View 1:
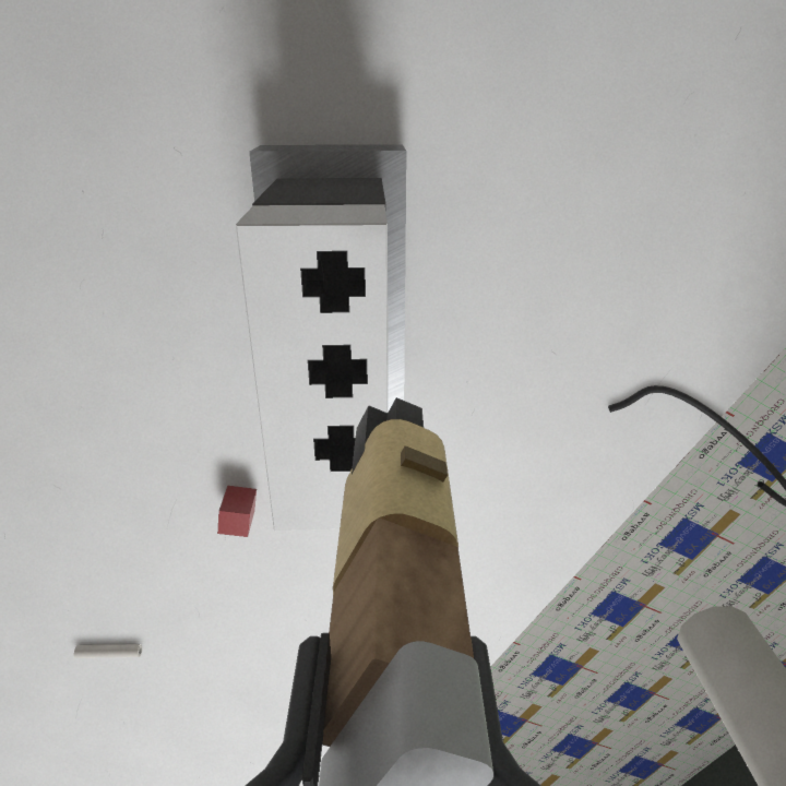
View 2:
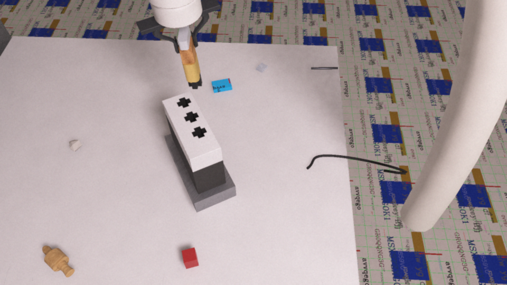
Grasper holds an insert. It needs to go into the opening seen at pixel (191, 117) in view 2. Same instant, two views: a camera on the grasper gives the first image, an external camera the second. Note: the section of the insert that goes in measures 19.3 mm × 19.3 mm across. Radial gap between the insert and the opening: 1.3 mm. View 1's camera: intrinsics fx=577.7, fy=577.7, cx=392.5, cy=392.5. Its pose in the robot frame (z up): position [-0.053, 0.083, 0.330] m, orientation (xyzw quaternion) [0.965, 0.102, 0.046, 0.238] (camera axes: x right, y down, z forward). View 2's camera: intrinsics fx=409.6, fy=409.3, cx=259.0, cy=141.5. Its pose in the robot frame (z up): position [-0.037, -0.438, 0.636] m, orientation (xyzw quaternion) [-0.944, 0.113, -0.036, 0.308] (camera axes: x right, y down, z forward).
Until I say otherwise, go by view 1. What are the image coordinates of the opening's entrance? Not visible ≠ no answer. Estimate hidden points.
(337, 372)

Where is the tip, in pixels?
(393, 428)

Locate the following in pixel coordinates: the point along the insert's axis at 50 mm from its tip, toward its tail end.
(394, 557)

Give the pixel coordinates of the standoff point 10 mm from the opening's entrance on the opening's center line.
(336, 384)

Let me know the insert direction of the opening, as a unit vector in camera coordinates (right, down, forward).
[-0.04, -0.47, 0.88]

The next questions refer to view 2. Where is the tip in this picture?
(195, 84)

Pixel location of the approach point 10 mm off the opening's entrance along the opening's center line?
(190, 112)

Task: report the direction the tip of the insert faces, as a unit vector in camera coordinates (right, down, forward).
[0.04, 0.57, 0.82]

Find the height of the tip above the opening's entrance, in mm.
56 mm

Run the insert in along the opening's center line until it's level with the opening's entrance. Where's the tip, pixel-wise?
(200, 109)

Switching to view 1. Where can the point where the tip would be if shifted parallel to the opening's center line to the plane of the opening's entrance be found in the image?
(387, 348)

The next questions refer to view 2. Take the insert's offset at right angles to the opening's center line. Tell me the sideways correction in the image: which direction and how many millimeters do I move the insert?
Left, 16 mm

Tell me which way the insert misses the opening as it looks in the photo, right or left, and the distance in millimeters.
Right, 16 millimeters

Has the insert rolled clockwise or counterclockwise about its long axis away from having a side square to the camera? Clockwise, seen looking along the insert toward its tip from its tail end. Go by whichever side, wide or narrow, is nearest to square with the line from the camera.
Clockwise

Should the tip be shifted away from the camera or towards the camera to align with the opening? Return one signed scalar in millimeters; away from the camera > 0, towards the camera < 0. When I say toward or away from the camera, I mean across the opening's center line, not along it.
-13

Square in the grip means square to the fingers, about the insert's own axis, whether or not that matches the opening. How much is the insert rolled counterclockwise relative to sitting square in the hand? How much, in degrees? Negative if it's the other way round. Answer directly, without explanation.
-25

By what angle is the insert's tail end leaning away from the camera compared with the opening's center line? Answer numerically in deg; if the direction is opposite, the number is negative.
-1

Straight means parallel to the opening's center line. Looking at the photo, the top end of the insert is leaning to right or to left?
left

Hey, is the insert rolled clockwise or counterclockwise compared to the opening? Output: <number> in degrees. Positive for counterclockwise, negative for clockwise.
-25

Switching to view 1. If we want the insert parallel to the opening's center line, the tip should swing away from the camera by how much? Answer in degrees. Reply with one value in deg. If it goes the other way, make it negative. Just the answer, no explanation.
0
